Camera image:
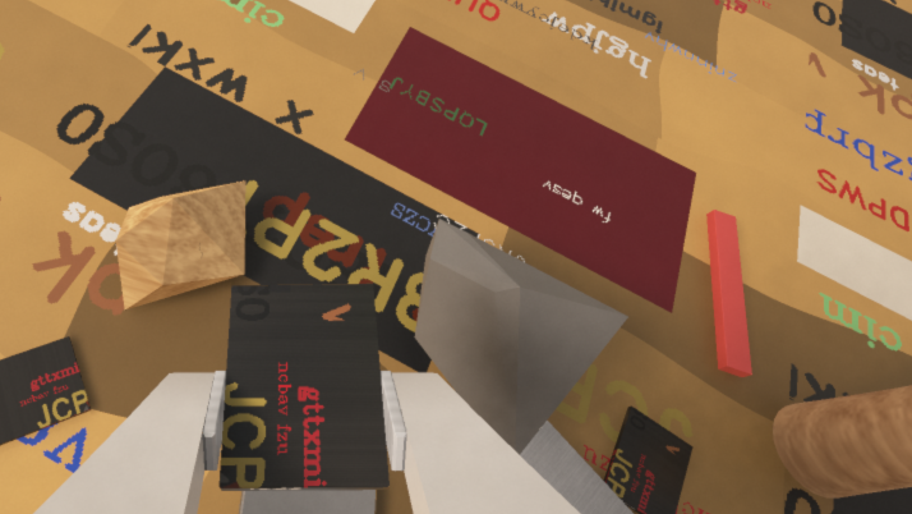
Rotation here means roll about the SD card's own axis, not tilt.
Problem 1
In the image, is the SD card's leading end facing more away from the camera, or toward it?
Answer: away
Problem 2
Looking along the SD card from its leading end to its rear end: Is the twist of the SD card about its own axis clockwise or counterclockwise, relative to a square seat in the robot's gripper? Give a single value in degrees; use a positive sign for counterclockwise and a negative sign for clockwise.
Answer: -2
